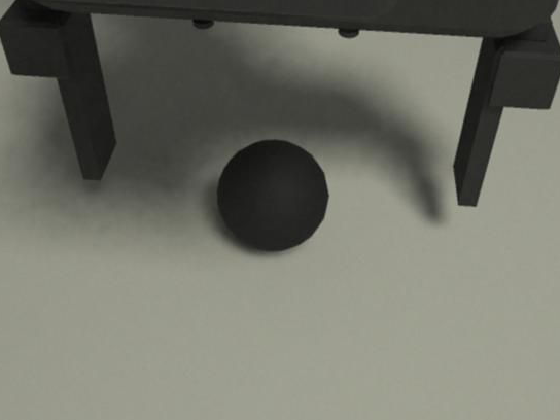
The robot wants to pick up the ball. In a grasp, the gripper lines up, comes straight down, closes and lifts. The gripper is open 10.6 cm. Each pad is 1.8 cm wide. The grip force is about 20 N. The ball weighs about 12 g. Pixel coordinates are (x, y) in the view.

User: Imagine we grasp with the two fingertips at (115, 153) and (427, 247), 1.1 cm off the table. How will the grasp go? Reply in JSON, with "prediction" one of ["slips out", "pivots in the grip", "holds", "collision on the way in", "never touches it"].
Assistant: {"prediction": "holds"}
